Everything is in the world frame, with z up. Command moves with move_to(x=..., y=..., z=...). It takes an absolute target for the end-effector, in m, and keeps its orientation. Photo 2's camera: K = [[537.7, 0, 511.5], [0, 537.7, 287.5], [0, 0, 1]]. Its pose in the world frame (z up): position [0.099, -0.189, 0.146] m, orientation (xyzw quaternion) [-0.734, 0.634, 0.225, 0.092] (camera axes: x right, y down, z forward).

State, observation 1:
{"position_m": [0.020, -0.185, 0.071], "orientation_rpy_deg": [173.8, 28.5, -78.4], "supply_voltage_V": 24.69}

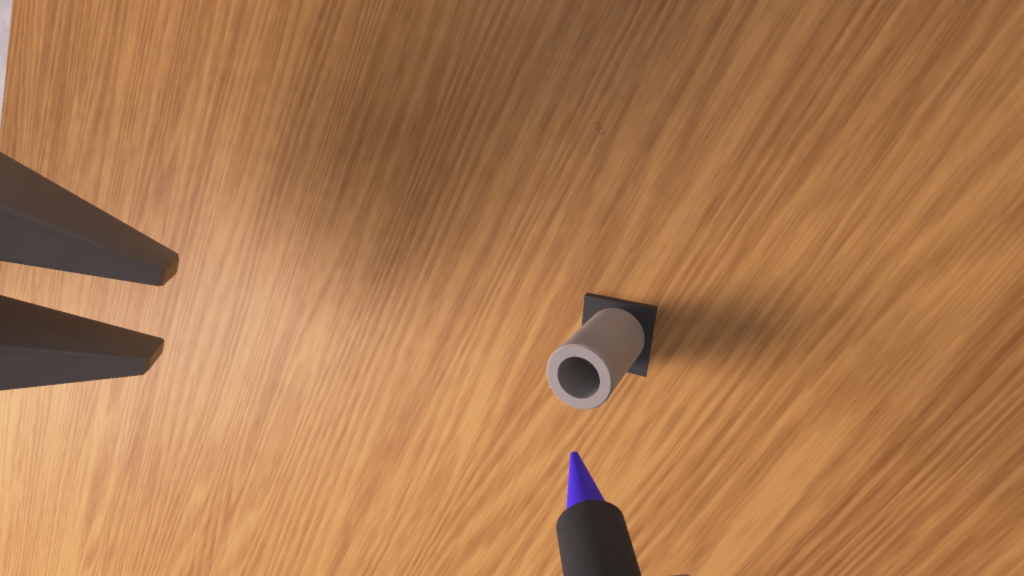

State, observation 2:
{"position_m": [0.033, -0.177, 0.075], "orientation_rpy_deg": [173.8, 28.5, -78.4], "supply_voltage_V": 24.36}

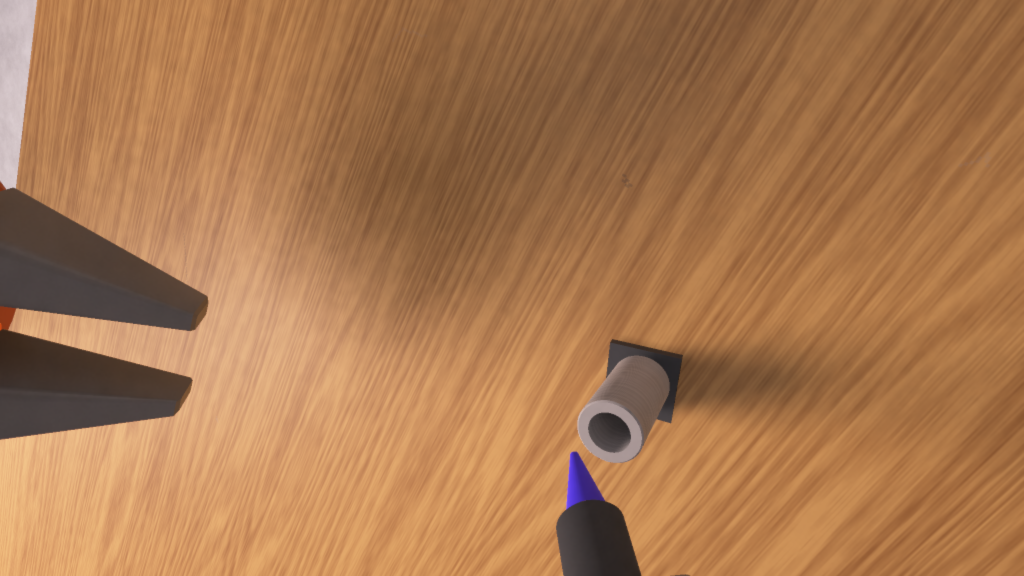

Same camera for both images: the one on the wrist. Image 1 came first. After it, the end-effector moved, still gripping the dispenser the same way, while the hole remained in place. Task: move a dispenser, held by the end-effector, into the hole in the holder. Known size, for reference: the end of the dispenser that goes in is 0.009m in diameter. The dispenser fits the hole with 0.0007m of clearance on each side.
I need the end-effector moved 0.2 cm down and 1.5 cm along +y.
move_to(x=0.033, y=-0.162, z=0.073)

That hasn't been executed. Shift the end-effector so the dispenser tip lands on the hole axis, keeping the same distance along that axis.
move_to(x=0.032, y=-0.181, z=0.075)
